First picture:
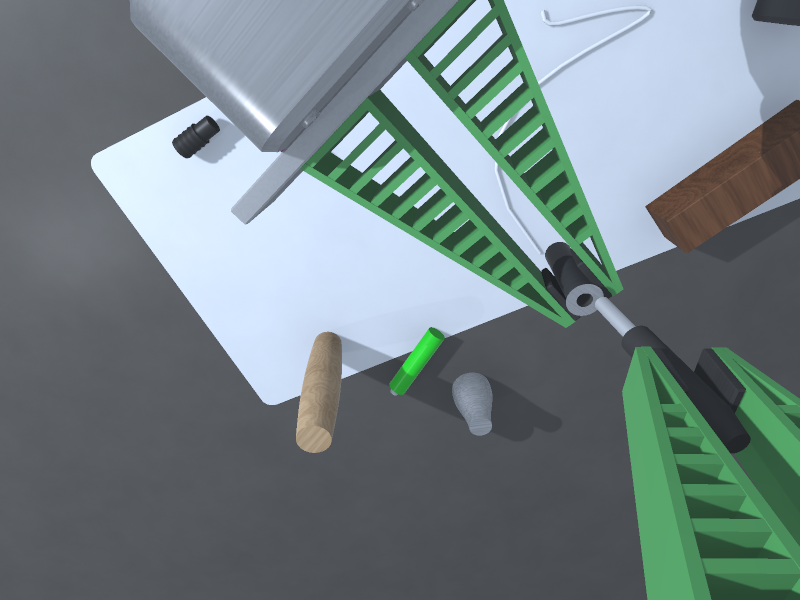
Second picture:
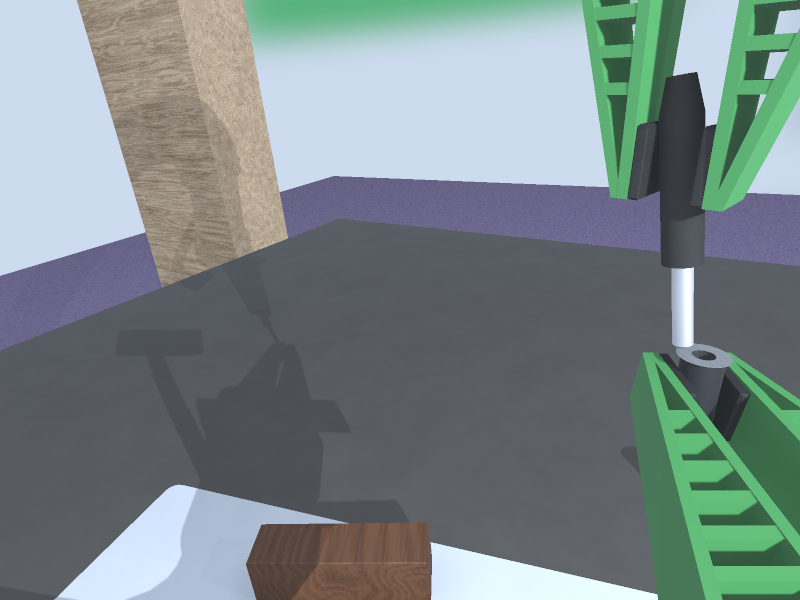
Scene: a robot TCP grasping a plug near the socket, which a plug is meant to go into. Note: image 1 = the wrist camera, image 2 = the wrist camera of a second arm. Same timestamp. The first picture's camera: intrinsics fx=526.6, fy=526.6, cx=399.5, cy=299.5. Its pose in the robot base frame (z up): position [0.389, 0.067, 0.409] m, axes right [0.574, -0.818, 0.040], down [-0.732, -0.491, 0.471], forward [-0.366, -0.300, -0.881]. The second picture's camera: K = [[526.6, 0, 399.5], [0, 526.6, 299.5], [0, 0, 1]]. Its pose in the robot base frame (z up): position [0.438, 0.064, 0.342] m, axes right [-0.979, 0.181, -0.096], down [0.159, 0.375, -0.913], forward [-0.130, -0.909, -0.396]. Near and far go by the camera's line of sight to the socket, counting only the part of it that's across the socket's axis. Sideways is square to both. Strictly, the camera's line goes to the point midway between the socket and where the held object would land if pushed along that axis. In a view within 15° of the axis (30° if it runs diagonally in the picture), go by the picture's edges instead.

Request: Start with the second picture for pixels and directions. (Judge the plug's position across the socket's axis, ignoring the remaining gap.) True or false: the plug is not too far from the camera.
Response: False

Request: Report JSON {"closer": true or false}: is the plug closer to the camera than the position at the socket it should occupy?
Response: {"closer": false}

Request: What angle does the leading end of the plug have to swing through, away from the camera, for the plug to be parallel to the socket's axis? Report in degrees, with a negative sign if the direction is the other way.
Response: 1

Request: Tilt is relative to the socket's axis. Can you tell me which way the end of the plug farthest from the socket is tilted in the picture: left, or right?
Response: Left
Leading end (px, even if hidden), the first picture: (600, 302)
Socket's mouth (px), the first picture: (584, 300)
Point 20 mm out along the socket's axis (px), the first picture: (609, 342)
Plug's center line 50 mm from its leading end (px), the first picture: (725, 431)
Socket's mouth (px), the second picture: (703, 355)
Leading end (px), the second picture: (682, 346)
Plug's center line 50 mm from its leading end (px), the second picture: (681, 94)
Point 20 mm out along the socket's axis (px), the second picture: (724, 262)
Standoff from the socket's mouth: 1 mm
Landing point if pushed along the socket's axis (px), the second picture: (682, 348)
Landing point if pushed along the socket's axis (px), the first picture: (599, 300)

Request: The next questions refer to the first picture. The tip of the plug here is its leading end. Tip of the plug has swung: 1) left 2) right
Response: 1

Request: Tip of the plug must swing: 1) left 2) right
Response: 2

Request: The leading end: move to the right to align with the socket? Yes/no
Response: No

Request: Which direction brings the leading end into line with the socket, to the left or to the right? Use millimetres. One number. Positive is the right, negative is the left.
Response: -3
